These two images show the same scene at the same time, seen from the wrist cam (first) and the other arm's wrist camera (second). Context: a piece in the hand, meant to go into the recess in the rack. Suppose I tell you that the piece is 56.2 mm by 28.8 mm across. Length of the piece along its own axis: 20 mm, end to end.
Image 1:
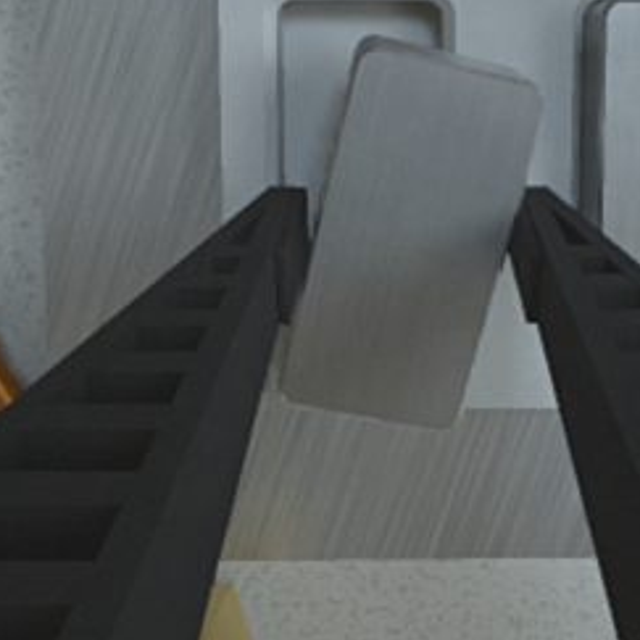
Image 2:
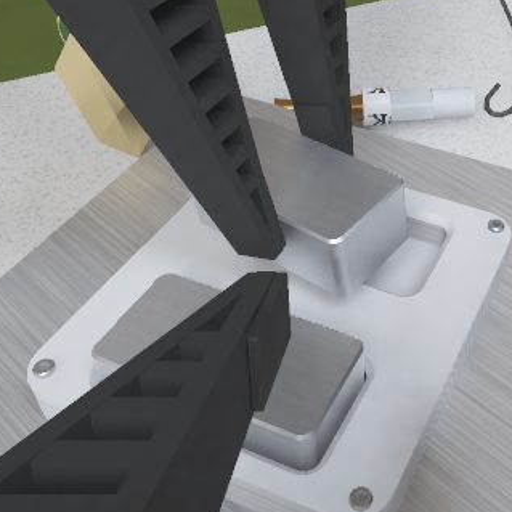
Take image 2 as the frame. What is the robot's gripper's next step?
Tilt the piece's back end 6° right, pivoting on its leading end. Turn it 14° counterclockwise, as seen from its back end. Shift the piece 10 mm right and 3 mm farther from the camera. Then guide it straight in.
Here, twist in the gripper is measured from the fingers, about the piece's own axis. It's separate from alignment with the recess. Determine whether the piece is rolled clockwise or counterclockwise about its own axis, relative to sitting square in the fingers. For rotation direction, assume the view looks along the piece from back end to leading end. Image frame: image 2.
clockwise
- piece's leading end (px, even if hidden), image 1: [402, 207]
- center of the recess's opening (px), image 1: [360, 160]
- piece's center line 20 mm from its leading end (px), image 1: [410, 249]
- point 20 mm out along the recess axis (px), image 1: [353, 181]
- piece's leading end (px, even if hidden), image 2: [302, 227]
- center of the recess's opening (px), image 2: [339, 228]
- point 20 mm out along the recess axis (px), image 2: [337, 174]
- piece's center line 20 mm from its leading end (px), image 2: [289, 172]
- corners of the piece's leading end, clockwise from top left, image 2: [198, 220], [266, 168], [410, 235], [345, 299]
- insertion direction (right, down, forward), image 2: [-0.04, 0.77, 0.63]
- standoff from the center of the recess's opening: 4 mm
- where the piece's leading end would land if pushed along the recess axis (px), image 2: [303, 237]
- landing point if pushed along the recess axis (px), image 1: [402, 202]
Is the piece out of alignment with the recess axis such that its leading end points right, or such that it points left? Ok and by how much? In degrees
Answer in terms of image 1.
left, 3°
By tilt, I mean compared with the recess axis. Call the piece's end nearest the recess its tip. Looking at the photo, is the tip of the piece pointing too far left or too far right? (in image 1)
It's pointing too far left.
